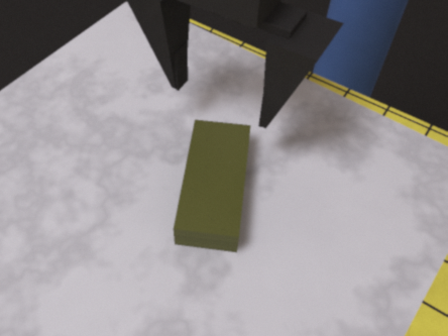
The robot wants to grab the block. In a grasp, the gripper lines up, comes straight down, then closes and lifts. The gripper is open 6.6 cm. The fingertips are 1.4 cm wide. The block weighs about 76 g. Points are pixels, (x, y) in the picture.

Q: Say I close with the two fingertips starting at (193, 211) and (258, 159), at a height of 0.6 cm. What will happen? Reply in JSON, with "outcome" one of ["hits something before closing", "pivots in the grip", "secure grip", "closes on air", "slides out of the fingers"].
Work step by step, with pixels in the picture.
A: Way in: a finger hits the block at (184, 195).
Answer: {"outcome": "hits something before closing"}
